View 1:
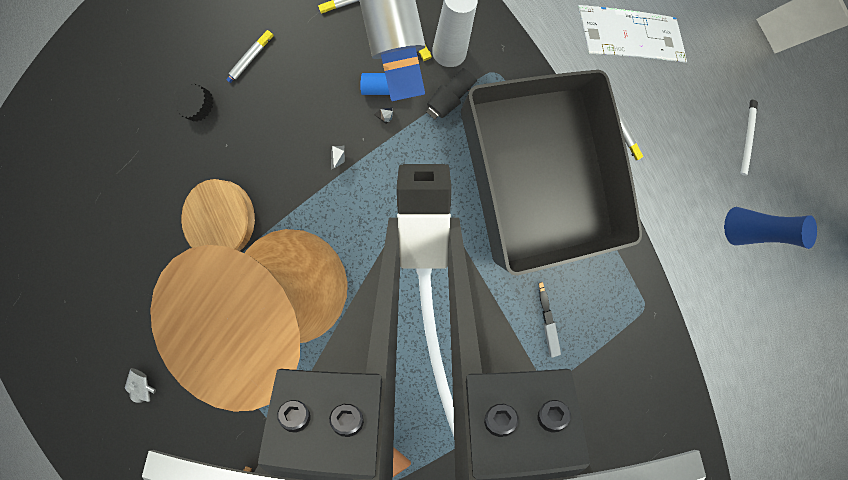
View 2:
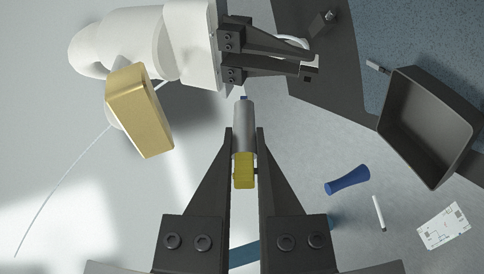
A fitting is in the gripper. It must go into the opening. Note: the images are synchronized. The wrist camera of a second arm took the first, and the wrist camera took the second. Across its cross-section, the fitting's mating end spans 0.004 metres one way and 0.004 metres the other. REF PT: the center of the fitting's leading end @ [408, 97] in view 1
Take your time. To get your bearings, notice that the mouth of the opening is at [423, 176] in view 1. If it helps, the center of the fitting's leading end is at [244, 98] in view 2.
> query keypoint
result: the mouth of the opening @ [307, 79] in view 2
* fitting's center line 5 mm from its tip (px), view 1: [400, 57]
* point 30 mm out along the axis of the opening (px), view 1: [423, 47]
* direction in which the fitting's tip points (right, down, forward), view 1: [0.20, 0.91, 0.37]
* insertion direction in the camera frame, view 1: [0.00, 0.79, 0.62]
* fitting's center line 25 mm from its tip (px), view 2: [244, 126]
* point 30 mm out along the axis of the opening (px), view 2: [303, 112]
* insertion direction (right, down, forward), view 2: [0.27, -0.79, 0.56]
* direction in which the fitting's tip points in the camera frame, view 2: [0.01, -0.67, 0.74]
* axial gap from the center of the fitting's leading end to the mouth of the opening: 29.9 mm
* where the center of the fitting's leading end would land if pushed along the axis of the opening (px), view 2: [255, 68]
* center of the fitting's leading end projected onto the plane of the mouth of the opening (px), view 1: [412, 280]
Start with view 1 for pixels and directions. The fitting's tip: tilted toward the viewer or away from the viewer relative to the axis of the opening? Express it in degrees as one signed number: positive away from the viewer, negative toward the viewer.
-16
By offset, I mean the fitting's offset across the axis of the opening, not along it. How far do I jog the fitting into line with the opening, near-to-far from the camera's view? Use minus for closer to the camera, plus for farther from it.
+34.6 mm
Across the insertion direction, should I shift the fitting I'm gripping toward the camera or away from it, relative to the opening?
I should shift it away from the camera.
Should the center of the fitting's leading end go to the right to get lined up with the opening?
yes
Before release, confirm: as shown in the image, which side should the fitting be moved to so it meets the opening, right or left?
Right
